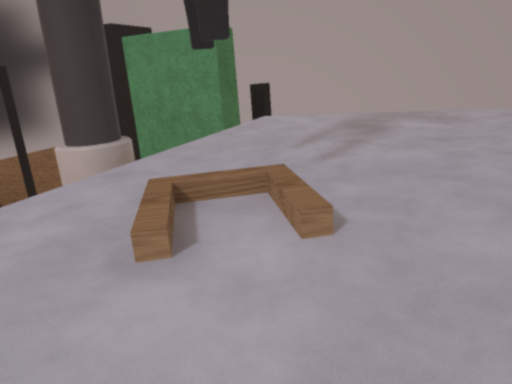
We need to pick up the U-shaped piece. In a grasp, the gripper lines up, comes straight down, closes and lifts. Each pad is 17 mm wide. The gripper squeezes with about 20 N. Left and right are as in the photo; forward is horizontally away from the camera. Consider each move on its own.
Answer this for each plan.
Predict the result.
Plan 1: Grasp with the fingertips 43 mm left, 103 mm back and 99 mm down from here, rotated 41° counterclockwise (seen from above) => It slips out as the fingers close.
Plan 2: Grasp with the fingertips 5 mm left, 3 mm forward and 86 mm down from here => The fingers miss it, and close on air.
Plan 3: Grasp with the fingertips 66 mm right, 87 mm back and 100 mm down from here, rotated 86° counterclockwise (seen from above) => It's held firmly, and lifts cleanly.
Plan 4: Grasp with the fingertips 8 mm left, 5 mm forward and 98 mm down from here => It's held firmly, and lifts cleanly.
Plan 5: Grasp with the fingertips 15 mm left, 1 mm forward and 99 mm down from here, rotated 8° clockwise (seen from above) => It's held firmly, and lifts cleanly.
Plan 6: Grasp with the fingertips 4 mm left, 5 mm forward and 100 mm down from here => It's held firmly, and lifts cleanly.
